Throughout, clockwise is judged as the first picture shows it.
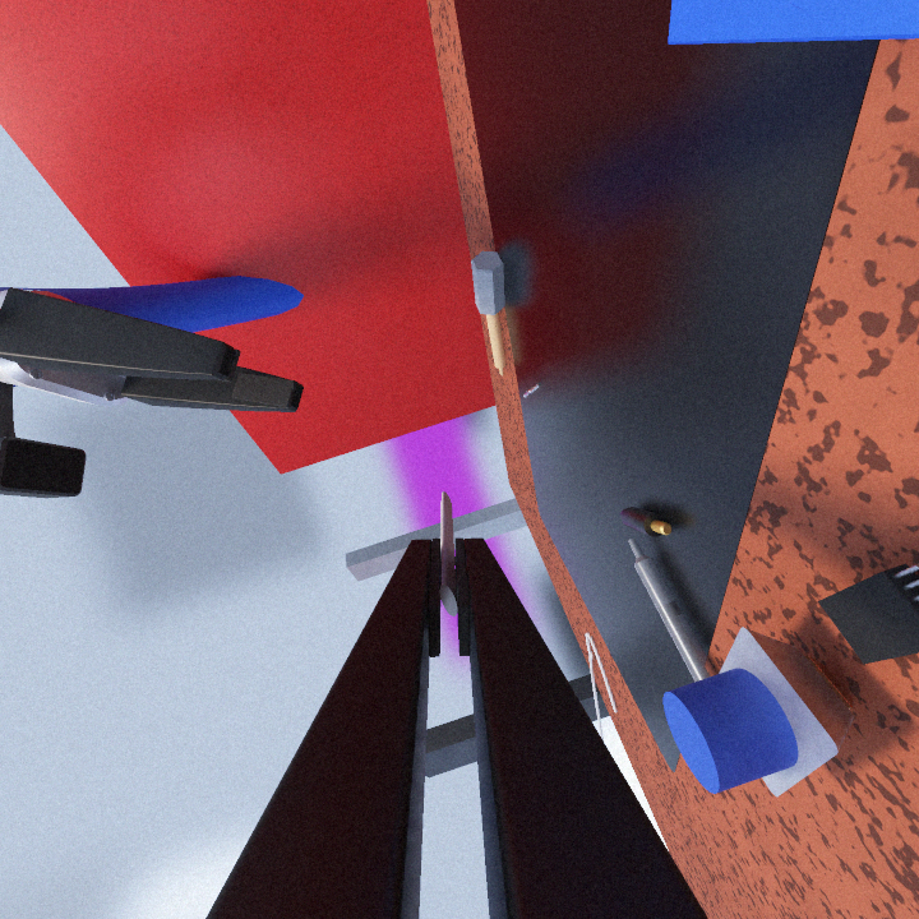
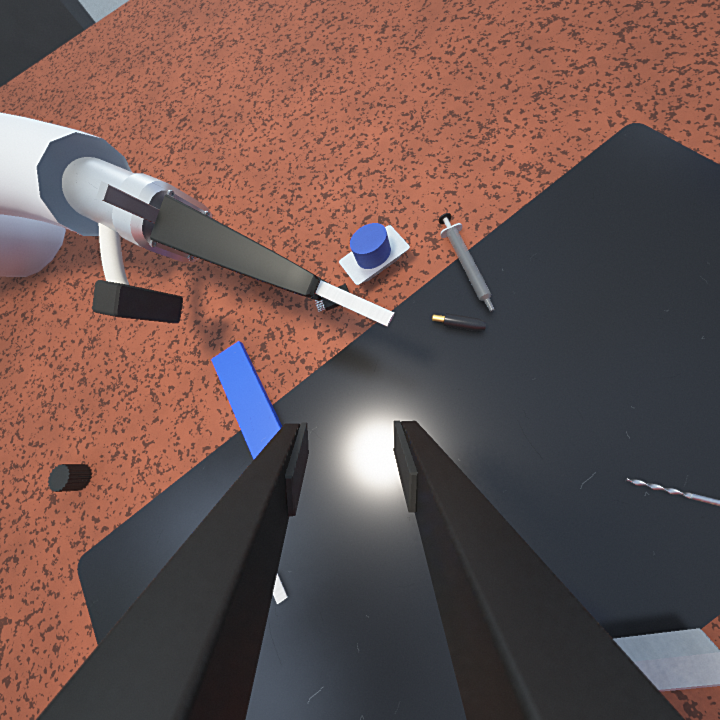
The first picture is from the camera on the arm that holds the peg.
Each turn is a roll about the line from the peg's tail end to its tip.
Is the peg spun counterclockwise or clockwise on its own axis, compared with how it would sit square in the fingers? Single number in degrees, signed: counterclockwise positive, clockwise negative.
17
